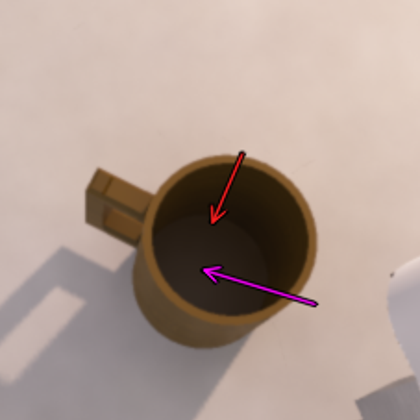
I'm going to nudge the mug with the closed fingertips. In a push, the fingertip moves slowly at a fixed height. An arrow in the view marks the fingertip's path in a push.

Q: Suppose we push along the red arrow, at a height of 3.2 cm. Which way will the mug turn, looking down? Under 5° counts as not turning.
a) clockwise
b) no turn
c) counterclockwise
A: b
